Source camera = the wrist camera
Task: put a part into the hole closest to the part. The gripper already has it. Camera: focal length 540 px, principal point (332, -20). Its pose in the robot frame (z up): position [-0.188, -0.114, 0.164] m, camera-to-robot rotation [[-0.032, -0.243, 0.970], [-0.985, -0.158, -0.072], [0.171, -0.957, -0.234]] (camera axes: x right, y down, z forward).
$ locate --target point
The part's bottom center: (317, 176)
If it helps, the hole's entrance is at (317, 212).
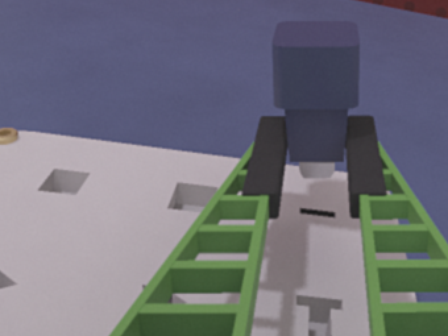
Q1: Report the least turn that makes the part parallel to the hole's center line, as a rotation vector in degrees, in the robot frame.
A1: [10, 0, 0]
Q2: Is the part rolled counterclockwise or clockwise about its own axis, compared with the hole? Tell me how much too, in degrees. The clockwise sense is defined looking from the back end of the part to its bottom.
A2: Clockwise, 2°
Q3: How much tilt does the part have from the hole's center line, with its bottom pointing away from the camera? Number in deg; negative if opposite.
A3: 1
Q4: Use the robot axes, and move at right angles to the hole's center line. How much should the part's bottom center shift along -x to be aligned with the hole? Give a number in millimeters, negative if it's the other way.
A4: -0.7
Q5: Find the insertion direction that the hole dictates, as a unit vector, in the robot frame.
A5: [0.00, 0.00, -1.00]
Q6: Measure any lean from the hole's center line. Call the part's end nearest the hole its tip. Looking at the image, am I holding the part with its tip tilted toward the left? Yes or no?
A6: No
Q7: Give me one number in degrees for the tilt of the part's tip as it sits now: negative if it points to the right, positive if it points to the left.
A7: -10°
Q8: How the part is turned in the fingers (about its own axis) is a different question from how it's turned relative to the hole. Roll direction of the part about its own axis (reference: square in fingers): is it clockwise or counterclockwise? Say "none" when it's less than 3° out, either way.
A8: none
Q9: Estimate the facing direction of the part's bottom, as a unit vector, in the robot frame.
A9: [0.00, -0.17, -0.99]
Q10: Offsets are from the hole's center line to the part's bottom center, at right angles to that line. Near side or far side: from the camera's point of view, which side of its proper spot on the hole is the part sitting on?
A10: Near side
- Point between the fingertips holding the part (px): (317, 126)
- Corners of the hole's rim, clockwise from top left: (300, 207), (335, 212), (335, 218), (299, 213)
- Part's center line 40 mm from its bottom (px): (316, 39)
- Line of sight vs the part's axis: 56°
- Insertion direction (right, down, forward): [-0.17, 0.96, 0.23]
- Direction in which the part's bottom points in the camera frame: [0.00, 0.97, 0.24]
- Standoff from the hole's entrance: 11.9 mm
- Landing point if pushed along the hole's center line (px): (310, 213)
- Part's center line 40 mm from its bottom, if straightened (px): (342, 41)
